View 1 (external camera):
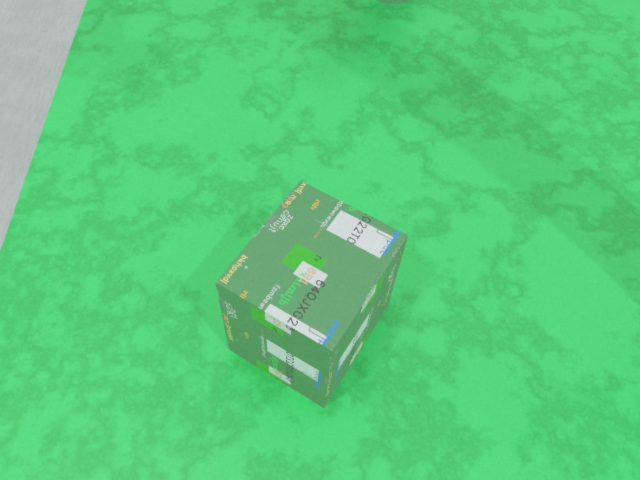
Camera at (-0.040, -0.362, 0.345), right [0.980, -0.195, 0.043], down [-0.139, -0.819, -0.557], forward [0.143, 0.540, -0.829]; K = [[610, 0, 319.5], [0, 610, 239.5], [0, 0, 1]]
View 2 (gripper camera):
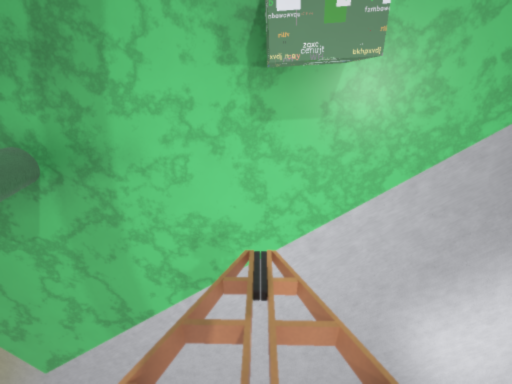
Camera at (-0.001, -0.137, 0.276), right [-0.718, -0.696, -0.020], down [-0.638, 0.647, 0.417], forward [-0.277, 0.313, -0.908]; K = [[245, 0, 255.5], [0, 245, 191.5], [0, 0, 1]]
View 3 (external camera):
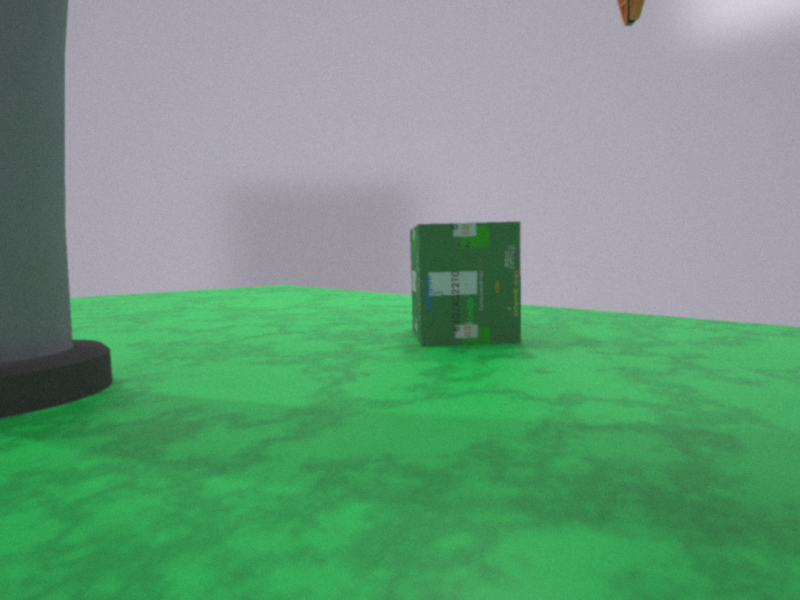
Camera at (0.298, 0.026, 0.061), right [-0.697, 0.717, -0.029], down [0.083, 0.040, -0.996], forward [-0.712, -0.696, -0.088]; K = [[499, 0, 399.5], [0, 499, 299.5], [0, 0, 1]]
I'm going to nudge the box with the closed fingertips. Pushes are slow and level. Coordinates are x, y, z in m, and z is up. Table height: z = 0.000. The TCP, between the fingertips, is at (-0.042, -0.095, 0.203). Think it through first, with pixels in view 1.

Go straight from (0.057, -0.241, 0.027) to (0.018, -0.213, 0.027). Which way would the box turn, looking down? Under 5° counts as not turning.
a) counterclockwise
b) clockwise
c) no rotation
Center of mass: (312, 296)
Path: (423, 354) to (343, 321)
The line of the push goes through the center of mass.
That leaves almost no lever to turn it.
Answer: c
